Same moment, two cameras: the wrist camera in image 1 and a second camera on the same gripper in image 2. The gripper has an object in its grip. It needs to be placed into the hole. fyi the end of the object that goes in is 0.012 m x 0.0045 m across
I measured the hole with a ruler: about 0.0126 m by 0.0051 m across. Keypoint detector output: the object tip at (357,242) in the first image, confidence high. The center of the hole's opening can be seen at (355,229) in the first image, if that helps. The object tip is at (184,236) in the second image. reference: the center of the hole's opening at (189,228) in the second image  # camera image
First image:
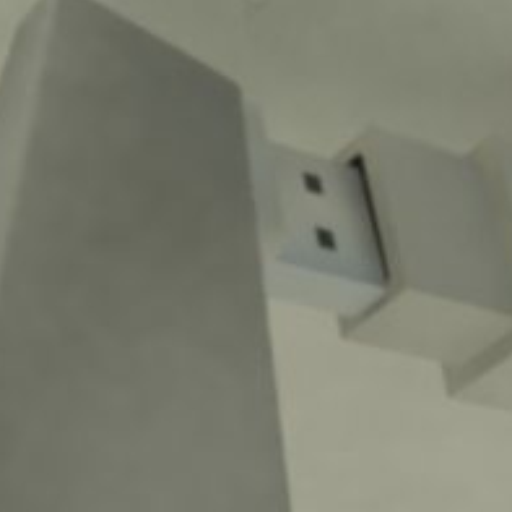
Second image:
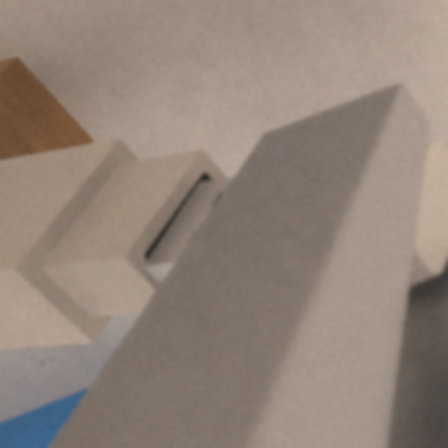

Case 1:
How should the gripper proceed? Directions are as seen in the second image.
Roll the object 2° clockwise, as seen from its rear end. Shift the object 0.8 mm toward the top of the picture and 1.0 mm away from the viewer. Then slide it straight in.
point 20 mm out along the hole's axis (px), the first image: (148,169)
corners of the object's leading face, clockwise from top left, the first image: (326,197), (359,167), (390,290), (354,320)
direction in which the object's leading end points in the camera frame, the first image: [0.75, 0.26, 0.60]
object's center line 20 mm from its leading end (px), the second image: (329,219)
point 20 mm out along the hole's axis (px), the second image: (334,209)
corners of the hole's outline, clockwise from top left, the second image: (204,169), (232,202), (173,289), (142,256)
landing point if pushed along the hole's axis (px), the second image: (183,236)
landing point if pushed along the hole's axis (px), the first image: (358,242)
